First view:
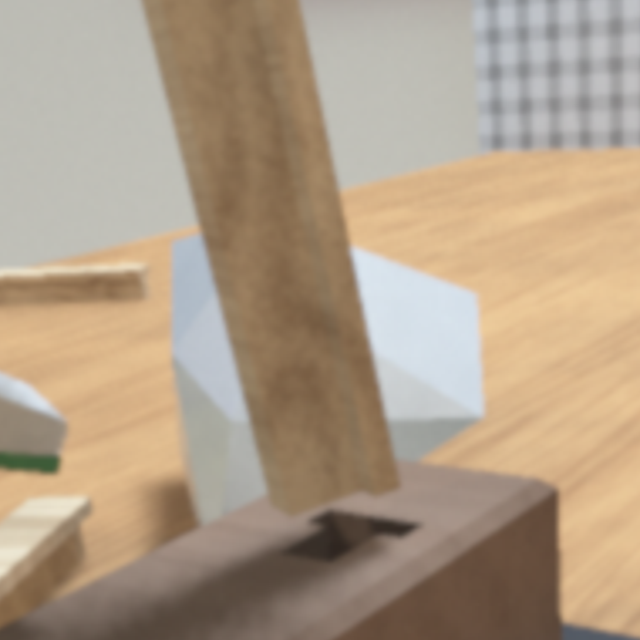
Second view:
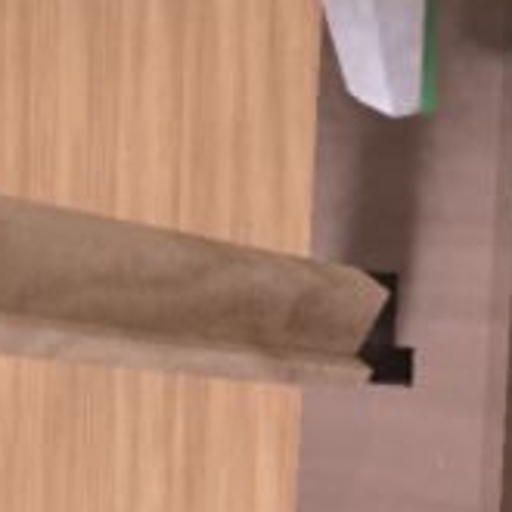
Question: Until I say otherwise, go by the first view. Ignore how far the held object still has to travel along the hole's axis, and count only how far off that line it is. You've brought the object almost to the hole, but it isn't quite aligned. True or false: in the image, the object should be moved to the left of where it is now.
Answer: False
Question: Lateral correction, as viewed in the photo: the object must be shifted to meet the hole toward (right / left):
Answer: Right
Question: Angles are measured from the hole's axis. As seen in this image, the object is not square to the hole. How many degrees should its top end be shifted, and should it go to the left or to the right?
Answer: 7 degrees, to the right
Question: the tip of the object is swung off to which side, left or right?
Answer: right
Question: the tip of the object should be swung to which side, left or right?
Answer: left
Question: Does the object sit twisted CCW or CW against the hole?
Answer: It sits twisted 29° CW.
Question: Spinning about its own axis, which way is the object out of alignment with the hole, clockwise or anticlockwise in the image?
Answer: It's out clockwise.
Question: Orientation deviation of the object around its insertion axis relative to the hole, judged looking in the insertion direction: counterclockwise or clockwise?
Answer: clockwise
